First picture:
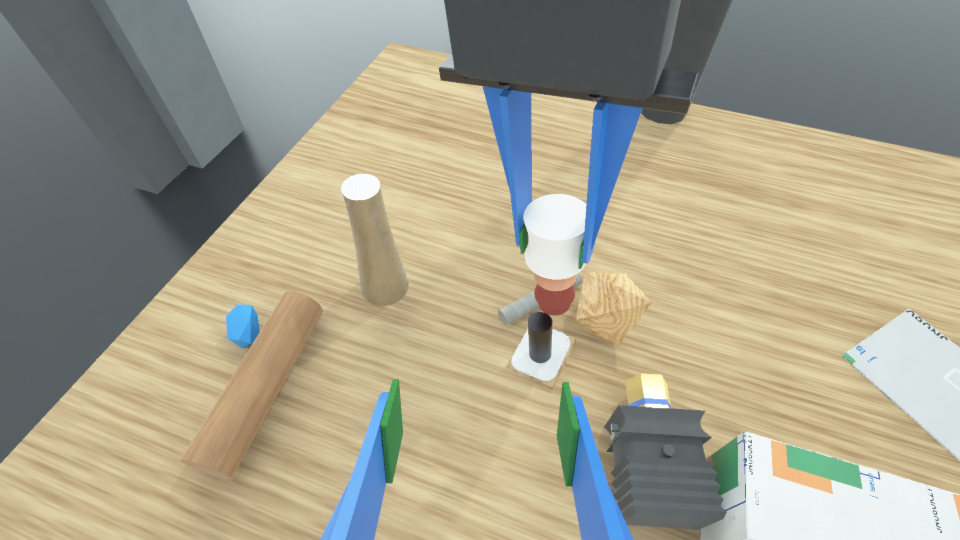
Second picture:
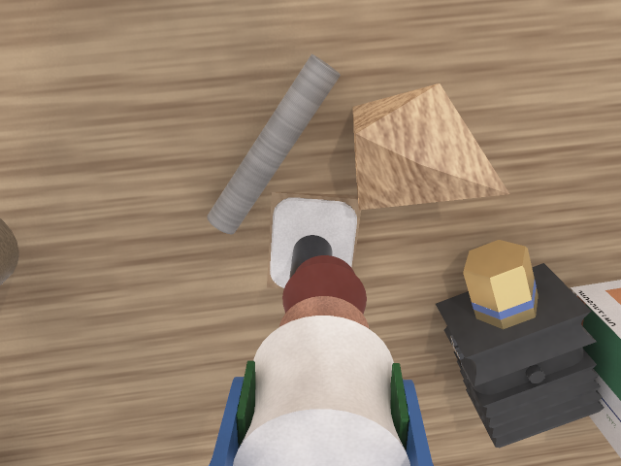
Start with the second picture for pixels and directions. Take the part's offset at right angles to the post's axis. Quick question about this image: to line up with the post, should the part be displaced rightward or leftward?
It should be displaced leftward.

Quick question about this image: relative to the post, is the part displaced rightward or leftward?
It's displaced rightward.

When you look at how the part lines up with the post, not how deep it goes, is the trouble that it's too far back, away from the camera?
No

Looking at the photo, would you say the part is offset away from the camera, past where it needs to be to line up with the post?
No
